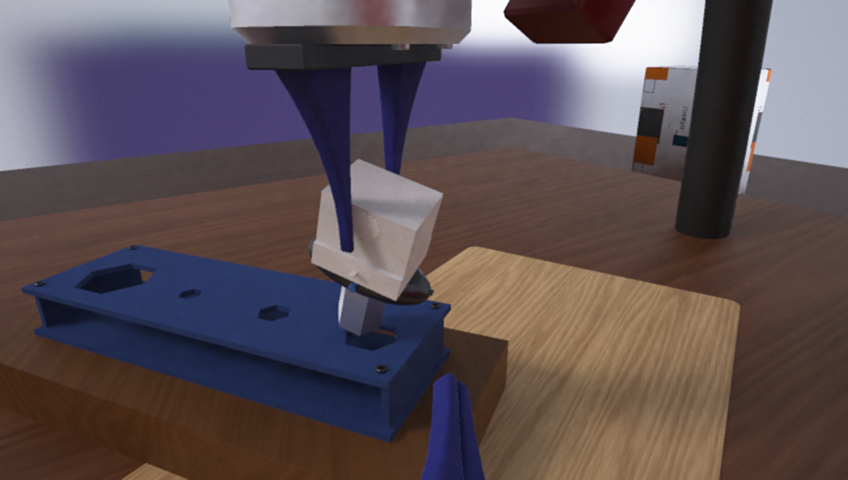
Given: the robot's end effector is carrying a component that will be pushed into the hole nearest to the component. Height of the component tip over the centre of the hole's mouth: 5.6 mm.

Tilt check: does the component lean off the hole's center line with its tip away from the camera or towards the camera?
away
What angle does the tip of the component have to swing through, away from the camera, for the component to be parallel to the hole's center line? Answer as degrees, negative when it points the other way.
-20
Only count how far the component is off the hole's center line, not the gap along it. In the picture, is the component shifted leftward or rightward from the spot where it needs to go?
It's shifted leftward.
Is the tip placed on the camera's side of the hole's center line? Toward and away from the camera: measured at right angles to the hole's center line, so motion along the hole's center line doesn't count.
no
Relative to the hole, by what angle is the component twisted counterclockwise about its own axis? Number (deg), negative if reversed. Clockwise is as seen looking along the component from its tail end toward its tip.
3
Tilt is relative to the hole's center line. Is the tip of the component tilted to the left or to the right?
The tip is tilted to the left.
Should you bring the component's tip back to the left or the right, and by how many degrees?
The right, 10°
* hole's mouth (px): [371, 334]
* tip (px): [358, 318]
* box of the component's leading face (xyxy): [339, 303, 378, 335]
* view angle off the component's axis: 42°
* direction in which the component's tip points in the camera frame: [-0.22, 0.76, 0.62]
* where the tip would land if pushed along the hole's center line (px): [359, 330]
